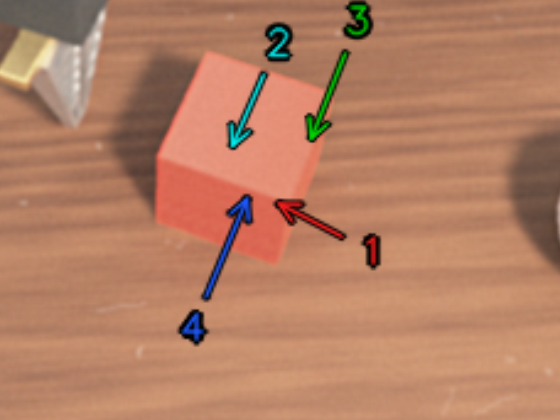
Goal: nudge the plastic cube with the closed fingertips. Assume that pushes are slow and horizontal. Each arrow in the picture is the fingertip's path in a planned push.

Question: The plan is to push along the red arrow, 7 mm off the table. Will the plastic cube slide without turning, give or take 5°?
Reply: Yes.
